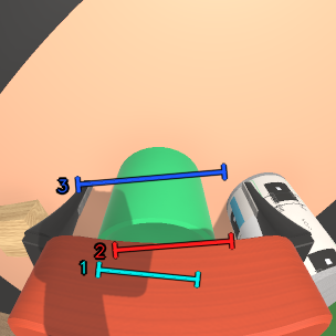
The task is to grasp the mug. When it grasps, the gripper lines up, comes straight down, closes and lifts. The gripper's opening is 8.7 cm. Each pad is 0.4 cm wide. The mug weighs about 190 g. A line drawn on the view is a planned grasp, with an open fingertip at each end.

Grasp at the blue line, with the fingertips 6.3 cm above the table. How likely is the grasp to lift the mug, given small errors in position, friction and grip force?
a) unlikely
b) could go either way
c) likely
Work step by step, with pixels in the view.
Open fingertips: (78, 184) and (224, 171)
Way in: clear.
Between the pads: nothing. They close 0.6 cm to the side of it.
Answer: a
